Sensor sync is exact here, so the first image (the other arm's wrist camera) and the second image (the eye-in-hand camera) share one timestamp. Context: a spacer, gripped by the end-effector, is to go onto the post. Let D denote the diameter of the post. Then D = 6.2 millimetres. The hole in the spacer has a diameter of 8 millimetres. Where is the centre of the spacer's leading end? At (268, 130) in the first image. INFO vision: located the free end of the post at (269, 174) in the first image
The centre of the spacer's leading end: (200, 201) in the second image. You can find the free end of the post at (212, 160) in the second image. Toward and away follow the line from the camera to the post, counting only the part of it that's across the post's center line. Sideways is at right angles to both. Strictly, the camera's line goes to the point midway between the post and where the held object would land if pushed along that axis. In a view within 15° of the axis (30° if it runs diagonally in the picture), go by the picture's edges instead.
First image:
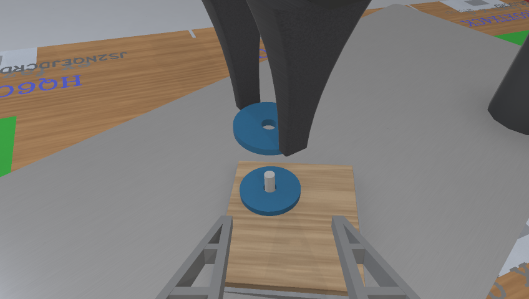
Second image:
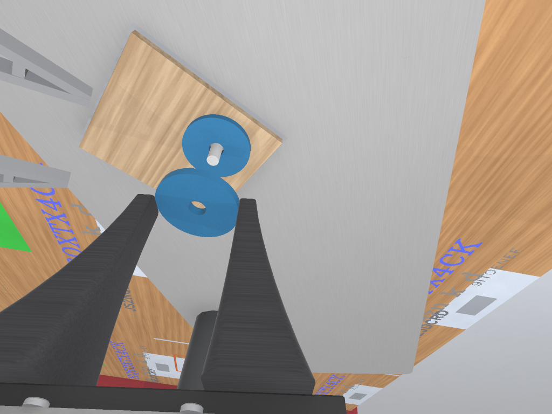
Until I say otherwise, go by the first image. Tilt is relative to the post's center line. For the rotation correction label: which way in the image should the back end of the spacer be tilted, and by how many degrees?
Left, 4°
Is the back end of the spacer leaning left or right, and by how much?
Right, 4°
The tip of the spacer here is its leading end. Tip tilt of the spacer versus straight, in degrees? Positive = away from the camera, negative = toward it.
+4°
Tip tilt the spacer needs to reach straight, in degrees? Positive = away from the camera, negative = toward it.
-4°
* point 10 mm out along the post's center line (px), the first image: (268, 161)
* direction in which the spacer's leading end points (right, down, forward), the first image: [-0.04, 0.70, 0.72]
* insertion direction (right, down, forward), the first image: [0.04, 0.74, 0.67]
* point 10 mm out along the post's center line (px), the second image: (209, 171)
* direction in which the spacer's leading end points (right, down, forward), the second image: [0.12, -0.67, 0.73]
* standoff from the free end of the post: 3.2 cm
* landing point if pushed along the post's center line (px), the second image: (212, 161)
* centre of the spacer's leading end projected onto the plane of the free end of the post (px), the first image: (270, 174)
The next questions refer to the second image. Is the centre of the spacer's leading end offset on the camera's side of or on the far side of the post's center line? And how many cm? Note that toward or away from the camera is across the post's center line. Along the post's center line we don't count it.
far side, 0.1 cm
